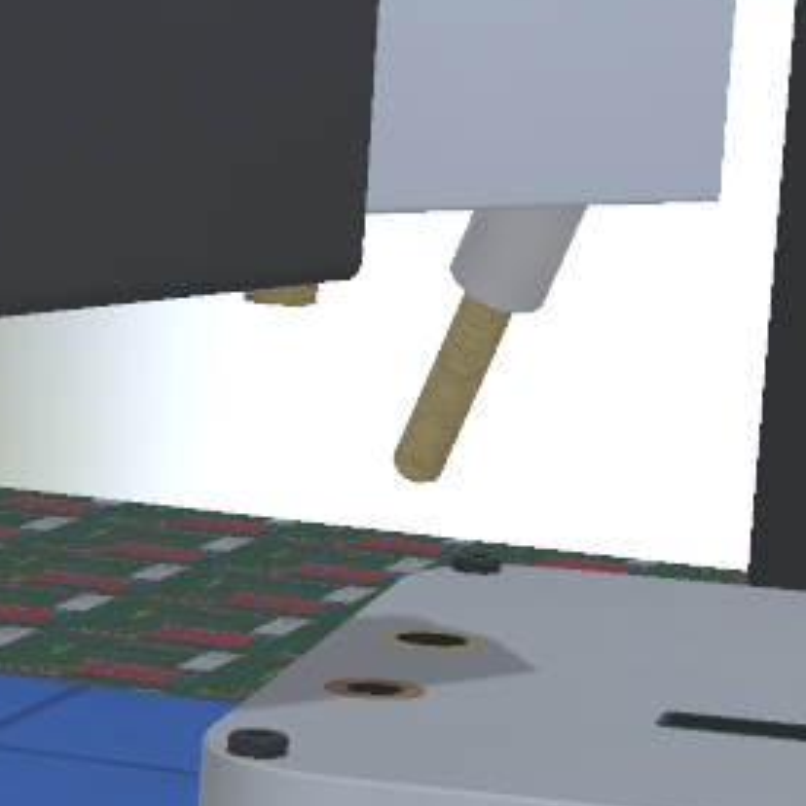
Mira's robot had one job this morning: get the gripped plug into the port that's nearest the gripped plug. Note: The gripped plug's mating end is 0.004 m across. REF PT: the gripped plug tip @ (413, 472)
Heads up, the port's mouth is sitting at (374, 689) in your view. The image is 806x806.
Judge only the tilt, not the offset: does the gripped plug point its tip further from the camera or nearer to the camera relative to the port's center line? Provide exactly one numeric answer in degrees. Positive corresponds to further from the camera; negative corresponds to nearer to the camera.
25
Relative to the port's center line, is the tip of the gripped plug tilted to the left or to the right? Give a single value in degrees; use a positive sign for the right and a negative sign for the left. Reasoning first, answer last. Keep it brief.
Tip at (413, 472)
20 mm back along its center line: (507, 261)
If it were straight, that would be at (431, 210)
The difference has a component of 78.3 px to the right
At about 13.36 px/mm, that's 78.3 / 13.36 = 5.9 mm
Its upper end leans asin(5.9 / 20) = 17° that way, so its tip points to the left
=> -17
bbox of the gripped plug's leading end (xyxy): [396, 460, 430, 483]
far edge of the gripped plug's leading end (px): (416, 462)
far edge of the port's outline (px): (375, 683)
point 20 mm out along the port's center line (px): (391, 433)
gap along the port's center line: 16.9 mm
